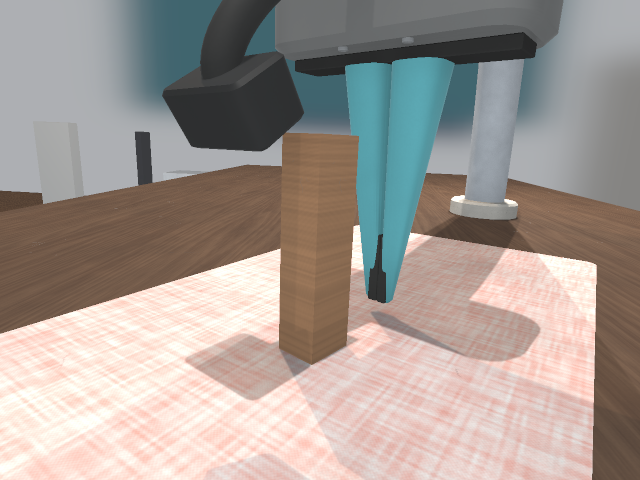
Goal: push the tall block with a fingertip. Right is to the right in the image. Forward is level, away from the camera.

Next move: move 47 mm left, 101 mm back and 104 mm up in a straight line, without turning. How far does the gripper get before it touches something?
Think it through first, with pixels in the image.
Path of the gripper's tip: (378, 299) to (283, 66)
Height above the table: 7 mm to 111 mm
After 54 mm, a finger hits the tall block at (337, 135).
Answer: About 54 mm
